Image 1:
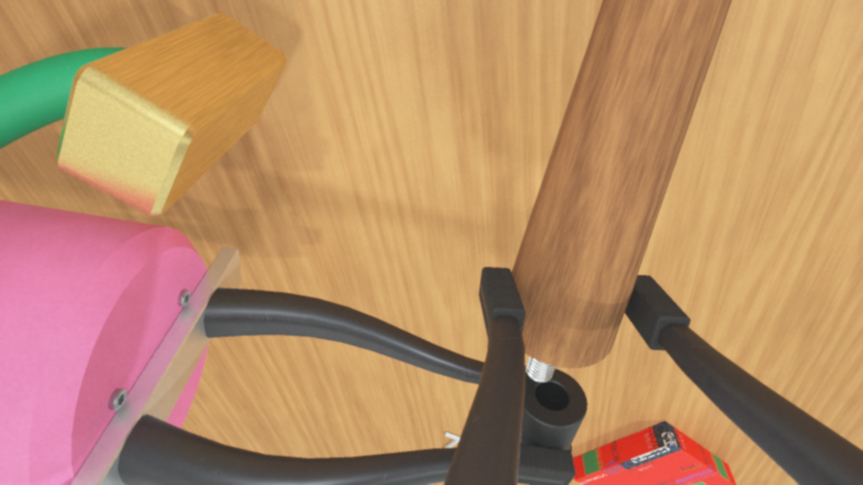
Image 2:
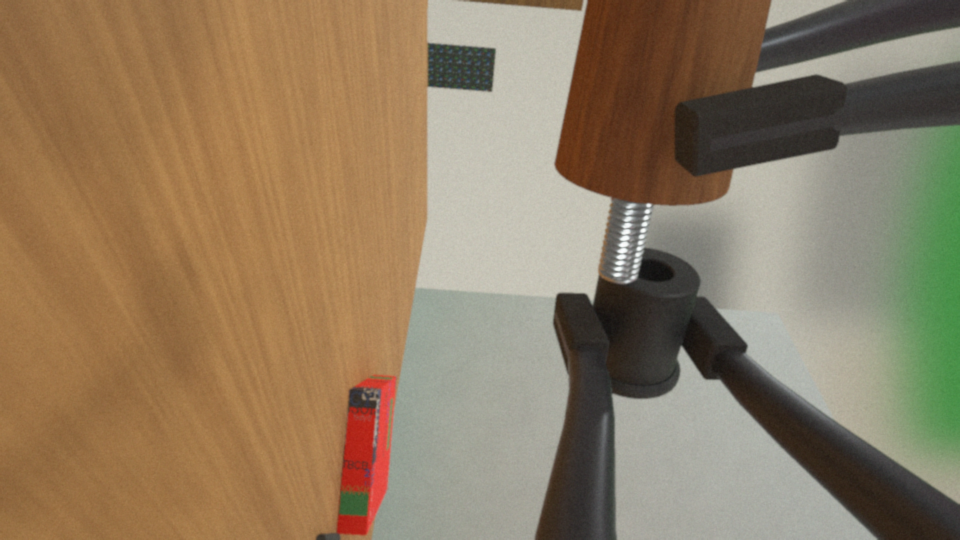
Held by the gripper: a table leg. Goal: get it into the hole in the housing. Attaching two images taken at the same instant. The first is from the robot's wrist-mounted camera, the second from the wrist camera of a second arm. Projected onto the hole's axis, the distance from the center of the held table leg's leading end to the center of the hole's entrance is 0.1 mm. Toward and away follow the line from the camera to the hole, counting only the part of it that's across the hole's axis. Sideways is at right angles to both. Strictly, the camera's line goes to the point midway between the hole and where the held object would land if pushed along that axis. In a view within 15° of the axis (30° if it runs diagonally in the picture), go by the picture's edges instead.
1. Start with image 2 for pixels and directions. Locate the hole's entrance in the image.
[650, 268]

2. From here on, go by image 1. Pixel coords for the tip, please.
[538, 371]

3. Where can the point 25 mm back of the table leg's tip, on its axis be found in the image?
[559, 311]

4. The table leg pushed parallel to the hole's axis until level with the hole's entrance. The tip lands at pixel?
[538, 371]

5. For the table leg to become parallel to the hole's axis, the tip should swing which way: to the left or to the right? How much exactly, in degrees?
0°

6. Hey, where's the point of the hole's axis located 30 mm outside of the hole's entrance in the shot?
[580, 320]

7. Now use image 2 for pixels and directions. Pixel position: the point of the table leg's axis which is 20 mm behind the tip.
[637, 177]

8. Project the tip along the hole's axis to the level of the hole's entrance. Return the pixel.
[616, 274]

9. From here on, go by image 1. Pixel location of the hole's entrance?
[552, 394]

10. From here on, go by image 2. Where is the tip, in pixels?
[617, 274]

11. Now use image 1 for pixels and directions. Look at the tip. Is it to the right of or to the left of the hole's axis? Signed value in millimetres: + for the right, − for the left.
-5.5

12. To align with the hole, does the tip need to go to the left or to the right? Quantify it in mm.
Right, 5.5 mm

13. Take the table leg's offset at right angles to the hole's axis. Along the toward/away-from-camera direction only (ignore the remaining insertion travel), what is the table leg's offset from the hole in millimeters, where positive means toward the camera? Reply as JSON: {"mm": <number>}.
{"mm": -5.8}

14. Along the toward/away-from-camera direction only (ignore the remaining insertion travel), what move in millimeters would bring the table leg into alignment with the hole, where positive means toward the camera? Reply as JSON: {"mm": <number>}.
{"mm": 5.8}

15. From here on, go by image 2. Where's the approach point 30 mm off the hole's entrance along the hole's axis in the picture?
[687, 120]

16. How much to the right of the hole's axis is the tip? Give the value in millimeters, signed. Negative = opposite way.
-6.0
